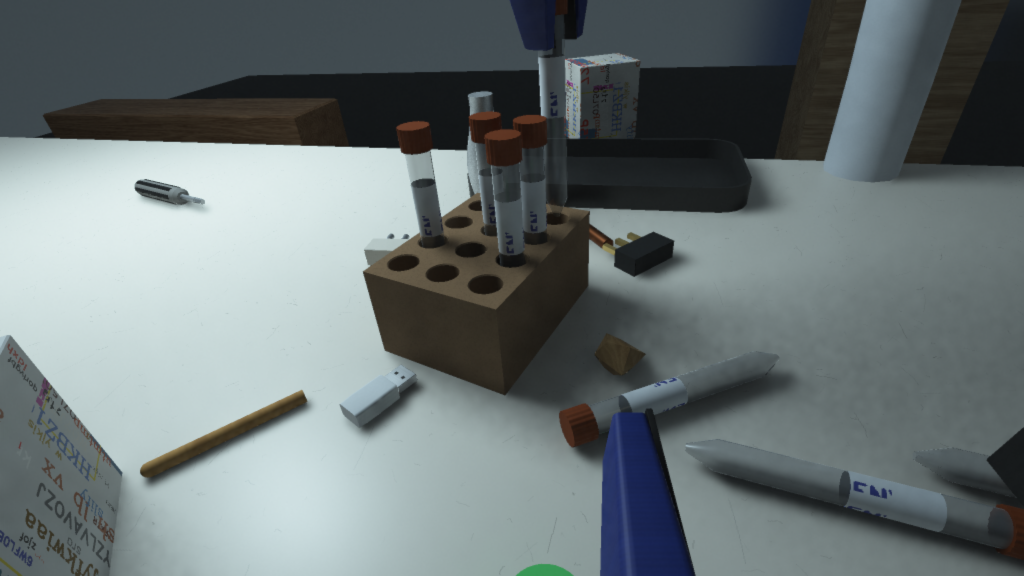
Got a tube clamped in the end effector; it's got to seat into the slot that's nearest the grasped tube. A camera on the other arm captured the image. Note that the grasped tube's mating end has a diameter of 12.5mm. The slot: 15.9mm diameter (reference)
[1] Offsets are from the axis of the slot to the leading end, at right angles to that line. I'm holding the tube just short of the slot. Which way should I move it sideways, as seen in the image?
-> Left.
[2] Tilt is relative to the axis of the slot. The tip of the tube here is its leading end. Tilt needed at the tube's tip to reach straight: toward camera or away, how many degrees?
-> Away, 2°
